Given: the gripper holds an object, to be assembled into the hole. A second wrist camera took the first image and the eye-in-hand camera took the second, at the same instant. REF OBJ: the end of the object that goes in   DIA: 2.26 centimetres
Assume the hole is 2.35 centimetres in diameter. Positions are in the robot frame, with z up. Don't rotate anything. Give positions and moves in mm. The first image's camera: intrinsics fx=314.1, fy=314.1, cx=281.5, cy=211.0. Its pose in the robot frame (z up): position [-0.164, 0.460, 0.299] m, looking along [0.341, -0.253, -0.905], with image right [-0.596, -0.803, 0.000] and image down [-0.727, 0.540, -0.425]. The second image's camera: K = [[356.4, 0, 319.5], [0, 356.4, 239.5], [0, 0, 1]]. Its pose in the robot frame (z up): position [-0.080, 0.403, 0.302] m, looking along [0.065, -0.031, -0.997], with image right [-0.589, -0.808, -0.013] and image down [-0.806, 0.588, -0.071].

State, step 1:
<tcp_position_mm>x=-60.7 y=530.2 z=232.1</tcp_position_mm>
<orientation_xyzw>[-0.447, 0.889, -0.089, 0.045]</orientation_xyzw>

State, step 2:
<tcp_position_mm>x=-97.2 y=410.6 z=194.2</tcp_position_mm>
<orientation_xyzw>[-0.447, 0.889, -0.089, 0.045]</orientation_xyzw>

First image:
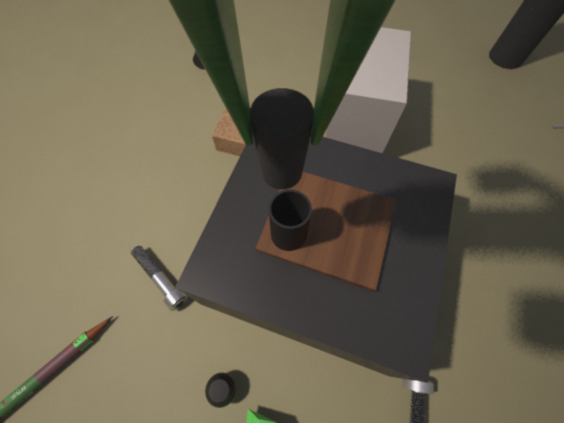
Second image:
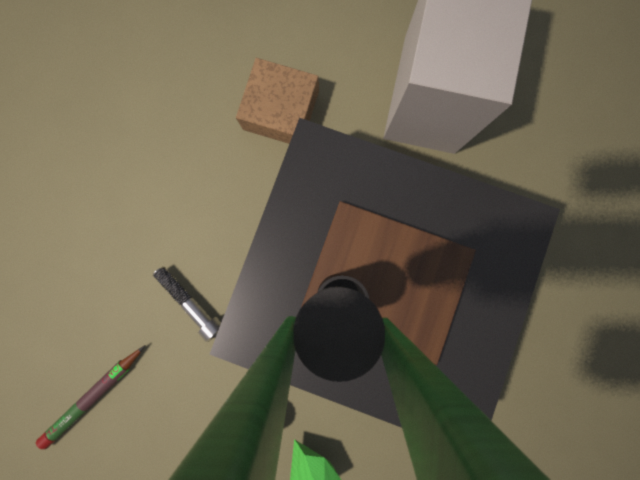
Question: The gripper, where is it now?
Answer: x=-97.2 y=410.6 z=194.2

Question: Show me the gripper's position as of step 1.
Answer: x=-60.7 y=530.2 z=232.1
